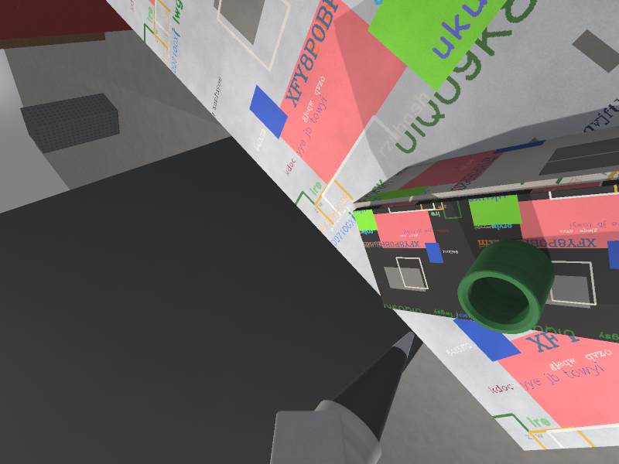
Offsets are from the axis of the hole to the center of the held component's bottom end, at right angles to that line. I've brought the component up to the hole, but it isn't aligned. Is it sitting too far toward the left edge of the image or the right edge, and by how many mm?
The left edge, 16.6 mm
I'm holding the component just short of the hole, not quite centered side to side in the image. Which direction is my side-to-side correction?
Rightward.
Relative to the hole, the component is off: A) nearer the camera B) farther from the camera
A
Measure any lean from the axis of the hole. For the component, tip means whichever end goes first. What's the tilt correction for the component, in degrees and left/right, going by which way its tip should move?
2° right
